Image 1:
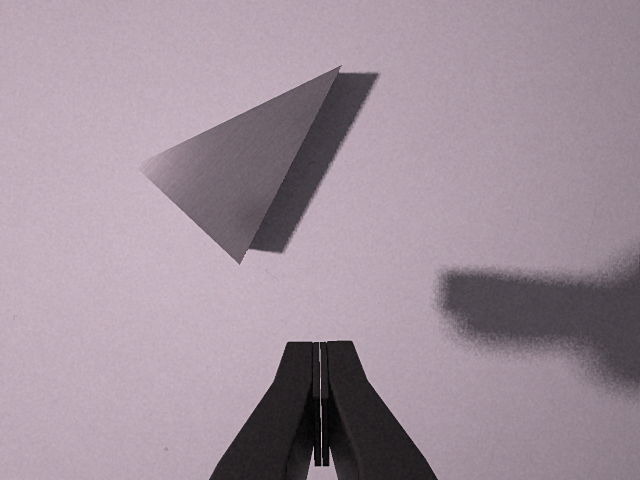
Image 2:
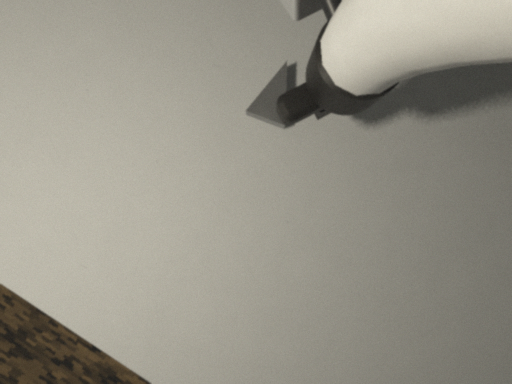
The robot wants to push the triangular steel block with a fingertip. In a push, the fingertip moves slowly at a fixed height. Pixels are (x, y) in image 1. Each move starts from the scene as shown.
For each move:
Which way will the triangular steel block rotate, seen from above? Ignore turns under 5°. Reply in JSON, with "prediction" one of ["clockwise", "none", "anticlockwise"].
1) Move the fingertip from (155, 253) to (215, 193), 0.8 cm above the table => {"prediction": "none"}
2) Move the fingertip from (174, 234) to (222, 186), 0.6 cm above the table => {"prediction": "none"}
